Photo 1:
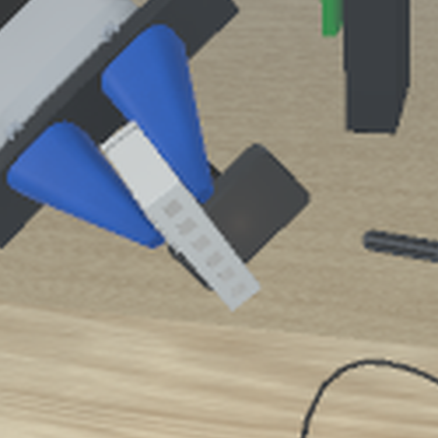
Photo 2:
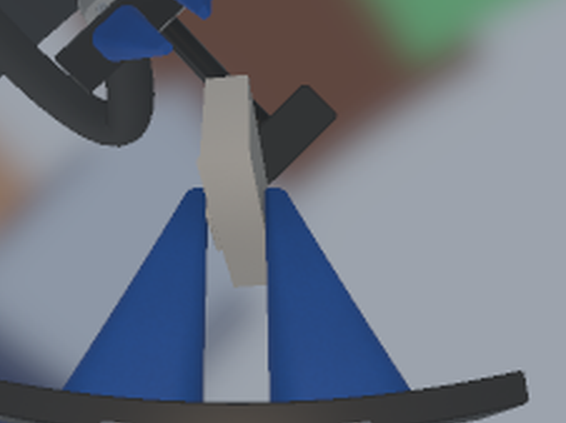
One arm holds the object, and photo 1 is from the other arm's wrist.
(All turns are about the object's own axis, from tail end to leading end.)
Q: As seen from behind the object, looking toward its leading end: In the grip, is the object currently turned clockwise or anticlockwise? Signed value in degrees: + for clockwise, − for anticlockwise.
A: -9

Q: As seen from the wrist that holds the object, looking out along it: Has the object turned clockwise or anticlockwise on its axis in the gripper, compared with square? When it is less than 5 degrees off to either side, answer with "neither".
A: anticlockwise

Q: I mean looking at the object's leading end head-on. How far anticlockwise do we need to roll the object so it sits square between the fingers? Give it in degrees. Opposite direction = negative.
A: 9
